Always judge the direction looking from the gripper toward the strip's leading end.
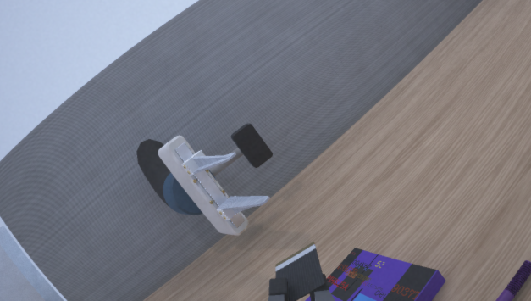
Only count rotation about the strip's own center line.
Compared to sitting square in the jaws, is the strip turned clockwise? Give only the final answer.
no
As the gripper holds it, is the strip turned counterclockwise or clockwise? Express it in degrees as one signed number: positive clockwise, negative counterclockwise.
-28
